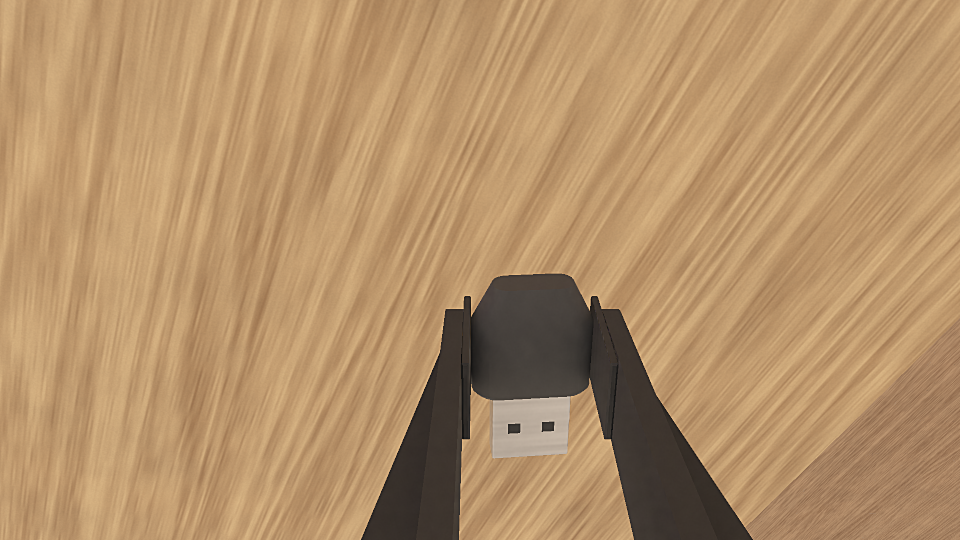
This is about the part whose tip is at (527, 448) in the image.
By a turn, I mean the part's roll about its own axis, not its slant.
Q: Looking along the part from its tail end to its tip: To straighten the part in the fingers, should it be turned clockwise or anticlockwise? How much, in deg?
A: 6 degrees clockwise
